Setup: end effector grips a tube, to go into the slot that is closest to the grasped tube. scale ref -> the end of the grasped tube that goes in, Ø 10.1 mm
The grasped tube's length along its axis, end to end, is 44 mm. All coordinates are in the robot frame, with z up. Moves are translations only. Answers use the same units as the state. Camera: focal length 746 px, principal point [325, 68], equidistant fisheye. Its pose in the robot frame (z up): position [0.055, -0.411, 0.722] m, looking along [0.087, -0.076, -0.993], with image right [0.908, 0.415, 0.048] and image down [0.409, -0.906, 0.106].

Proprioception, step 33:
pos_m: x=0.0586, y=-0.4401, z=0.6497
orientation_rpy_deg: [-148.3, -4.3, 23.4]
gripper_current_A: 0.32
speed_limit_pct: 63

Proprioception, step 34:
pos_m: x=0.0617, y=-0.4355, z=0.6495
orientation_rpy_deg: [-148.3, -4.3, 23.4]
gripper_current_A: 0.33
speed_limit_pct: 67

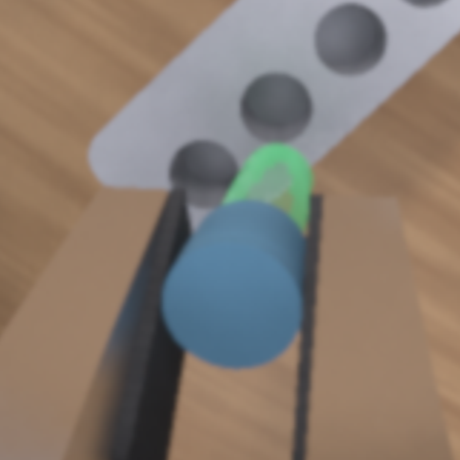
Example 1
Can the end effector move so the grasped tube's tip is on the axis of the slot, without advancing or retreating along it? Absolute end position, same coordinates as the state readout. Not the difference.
x=0.0588, y=-0.4307, z=0.6495
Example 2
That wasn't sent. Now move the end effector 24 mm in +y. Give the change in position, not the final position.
x=0.0000, y=0.0240, z=0.0000
